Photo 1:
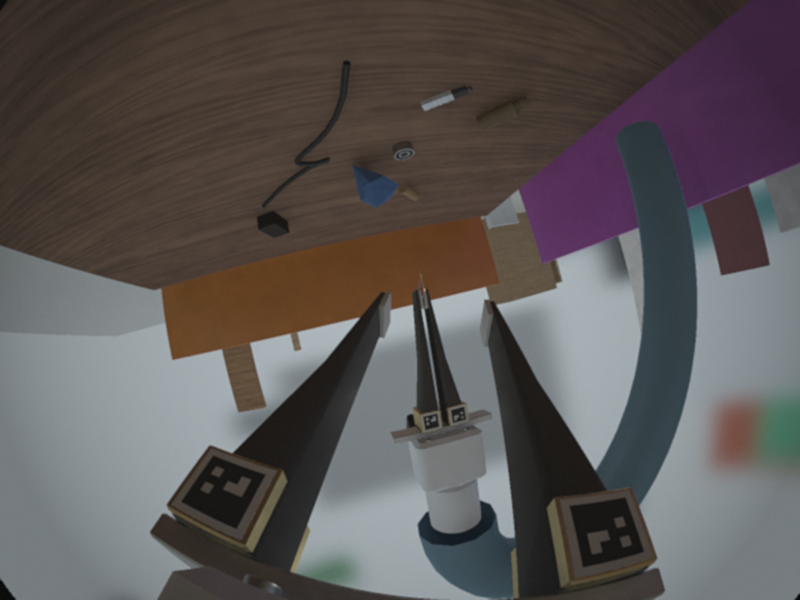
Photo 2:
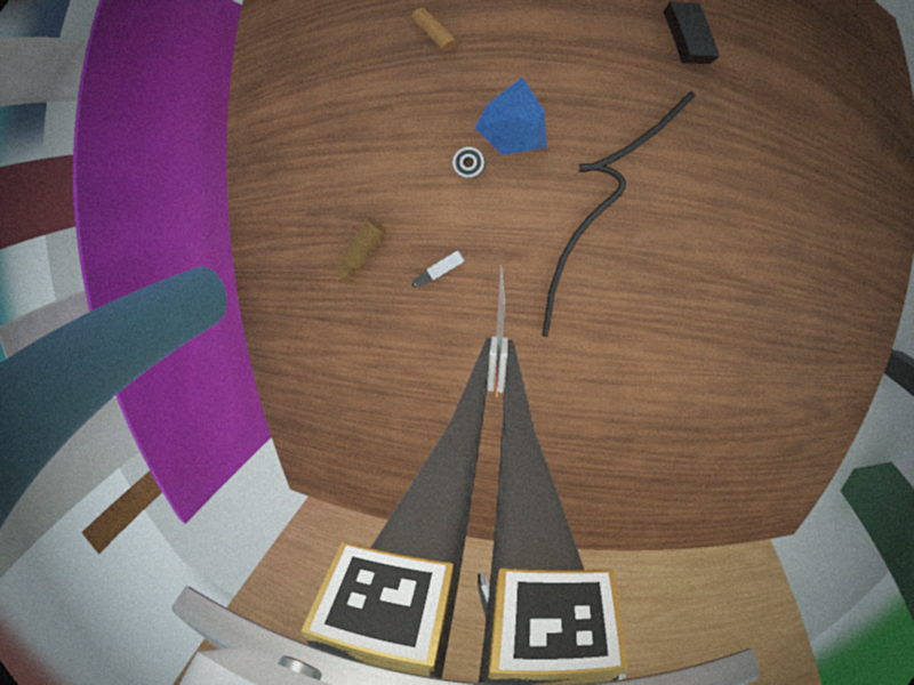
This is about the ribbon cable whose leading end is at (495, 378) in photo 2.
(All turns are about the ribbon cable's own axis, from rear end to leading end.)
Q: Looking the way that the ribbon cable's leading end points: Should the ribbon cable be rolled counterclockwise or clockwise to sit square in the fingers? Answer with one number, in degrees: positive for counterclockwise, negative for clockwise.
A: -6
